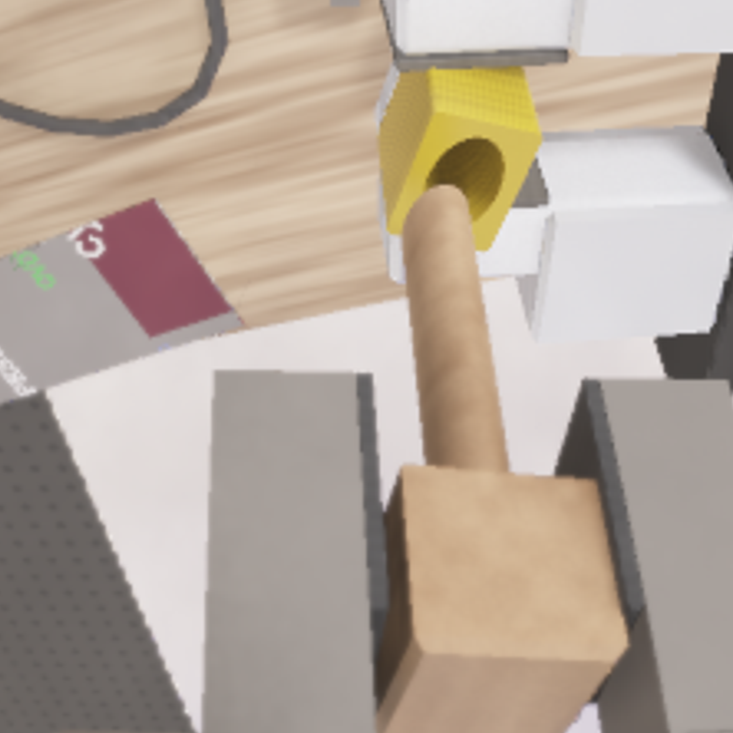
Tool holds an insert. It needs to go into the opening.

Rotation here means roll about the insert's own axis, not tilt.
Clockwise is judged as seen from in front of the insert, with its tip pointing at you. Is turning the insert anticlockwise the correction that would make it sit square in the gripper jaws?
no
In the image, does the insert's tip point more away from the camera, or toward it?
away
